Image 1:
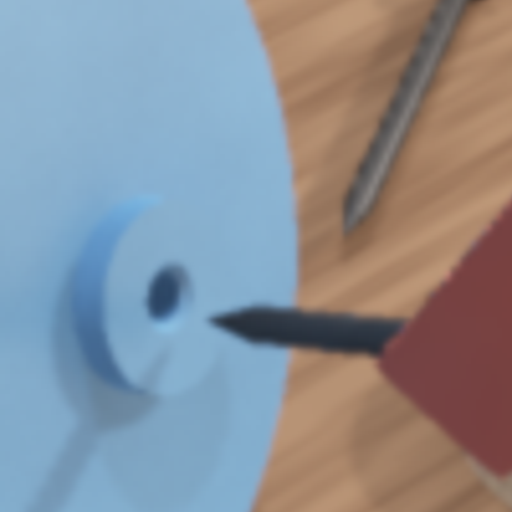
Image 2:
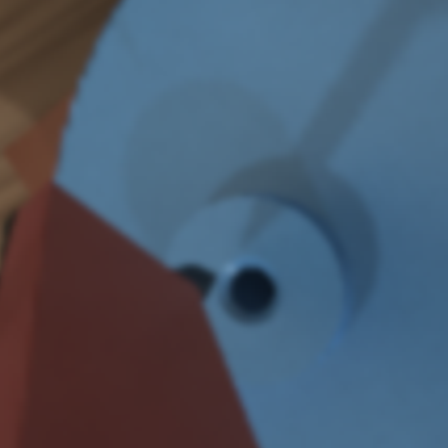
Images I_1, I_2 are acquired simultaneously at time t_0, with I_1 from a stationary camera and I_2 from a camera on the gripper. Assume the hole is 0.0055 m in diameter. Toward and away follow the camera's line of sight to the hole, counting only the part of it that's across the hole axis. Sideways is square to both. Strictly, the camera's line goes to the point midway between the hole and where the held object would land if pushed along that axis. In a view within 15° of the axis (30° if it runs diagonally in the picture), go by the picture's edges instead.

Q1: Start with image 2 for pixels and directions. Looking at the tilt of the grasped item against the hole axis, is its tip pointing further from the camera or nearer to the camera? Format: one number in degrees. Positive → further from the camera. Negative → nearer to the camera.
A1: 0
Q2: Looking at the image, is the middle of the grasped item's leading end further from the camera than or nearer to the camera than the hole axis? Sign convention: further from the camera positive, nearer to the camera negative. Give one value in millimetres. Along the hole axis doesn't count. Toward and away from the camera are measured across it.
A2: 1.9
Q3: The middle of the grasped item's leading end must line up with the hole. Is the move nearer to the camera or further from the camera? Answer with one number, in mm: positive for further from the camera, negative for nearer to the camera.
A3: -1.9
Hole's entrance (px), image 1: [170, 297]
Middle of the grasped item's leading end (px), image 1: [209, 319]
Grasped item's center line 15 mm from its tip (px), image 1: [322, 331]
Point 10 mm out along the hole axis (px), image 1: [243, 304]
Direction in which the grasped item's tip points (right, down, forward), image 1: [-0.67, -0.10, 0.73]
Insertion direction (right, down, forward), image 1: [-0.67, -0.10, 0.73]
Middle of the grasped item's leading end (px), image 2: [214, 276]
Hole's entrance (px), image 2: [249, 291]
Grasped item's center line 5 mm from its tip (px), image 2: [198, 281]
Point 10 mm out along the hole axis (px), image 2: [218, 303]
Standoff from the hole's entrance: 3.3 mm
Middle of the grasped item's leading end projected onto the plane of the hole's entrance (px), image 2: [224, 272]
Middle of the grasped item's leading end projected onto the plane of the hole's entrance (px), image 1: [185, 317]
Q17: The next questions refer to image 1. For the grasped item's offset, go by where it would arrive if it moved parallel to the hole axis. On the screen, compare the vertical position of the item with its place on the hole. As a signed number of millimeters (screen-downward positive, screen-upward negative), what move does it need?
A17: -1.9 mm
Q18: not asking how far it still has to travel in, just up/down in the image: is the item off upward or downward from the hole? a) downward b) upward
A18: a
